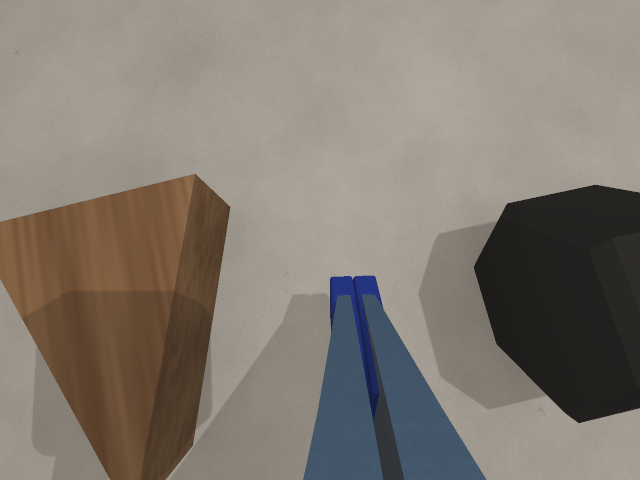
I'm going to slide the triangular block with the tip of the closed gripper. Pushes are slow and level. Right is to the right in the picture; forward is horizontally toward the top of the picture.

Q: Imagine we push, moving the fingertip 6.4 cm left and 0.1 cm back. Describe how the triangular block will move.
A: It slides along with almost no turn.
